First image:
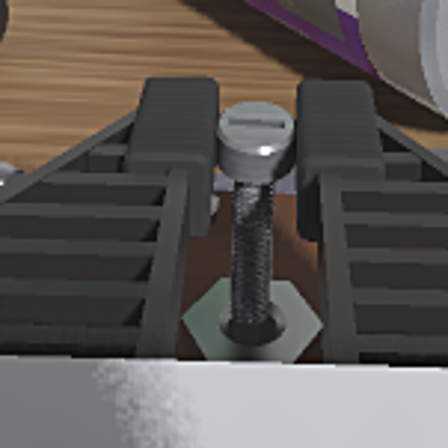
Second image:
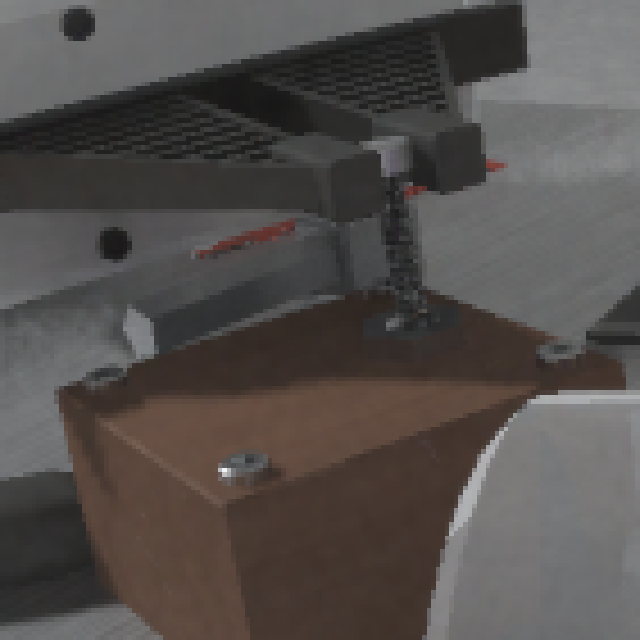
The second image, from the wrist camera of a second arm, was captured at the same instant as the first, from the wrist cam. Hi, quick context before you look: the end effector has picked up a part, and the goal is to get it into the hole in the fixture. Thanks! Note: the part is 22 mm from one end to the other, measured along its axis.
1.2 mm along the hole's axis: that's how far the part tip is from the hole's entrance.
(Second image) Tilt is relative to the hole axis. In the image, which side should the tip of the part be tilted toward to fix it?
Left
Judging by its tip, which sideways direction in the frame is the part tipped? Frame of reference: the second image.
Right
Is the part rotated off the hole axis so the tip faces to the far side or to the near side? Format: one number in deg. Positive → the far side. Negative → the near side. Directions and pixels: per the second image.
-4
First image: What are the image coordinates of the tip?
[249, 310]
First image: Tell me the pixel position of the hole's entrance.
[252, 321]
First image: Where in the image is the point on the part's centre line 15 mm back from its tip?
[254, 186]
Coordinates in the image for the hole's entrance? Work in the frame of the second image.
[411, 321]
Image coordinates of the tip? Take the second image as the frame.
[413, 312]
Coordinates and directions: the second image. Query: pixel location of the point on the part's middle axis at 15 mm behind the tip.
[389, 197]
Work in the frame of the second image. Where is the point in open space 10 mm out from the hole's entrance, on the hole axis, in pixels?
[400, 246]
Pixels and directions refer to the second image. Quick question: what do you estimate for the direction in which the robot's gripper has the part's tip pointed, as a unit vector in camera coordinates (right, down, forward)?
[0.18, 0.93, 0.31]
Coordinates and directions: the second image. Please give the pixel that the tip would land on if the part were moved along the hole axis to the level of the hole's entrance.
[414, 321]
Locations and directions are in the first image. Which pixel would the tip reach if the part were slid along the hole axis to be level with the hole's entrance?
[249, 320]
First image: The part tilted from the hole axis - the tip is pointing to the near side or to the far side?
Far side
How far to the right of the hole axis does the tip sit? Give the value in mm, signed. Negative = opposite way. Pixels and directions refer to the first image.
-0.3
